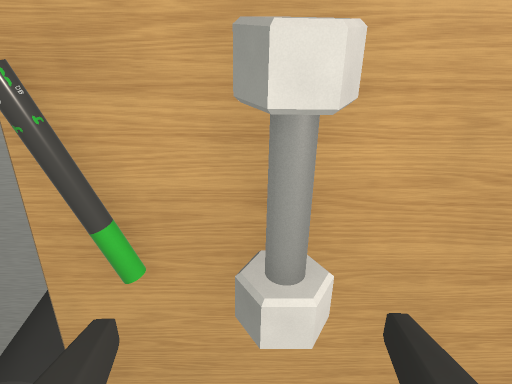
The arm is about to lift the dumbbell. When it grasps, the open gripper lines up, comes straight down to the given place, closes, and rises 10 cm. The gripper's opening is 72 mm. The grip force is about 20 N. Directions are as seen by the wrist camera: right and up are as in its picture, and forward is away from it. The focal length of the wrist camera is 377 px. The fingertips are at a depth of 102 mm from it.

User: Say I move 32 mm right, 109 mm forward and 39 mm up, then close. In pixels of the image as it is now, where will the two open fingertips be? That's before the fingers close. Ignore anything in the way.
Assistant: [246, 187] and [374, 186]

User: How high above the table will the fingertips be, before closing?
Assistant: 16 mm

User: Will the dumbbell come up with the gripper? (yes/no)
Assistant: yes

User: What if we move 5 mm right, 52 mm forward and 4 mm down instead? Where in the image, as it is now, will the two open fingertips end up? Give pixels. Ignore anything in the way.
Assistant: [177, 292] and [353, 289]

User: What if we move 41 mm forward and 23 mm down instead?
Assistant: [157, 350] and [348, 346]

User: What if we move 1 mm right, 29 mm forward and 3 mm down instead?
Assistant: [150, 306] and [357, 302]

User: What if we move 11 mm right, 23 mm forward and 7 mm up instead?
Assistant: [177, 283] and [394, 280]

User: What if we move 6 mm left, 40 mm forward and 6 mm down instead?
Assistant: [140, 306] and [331, 303]
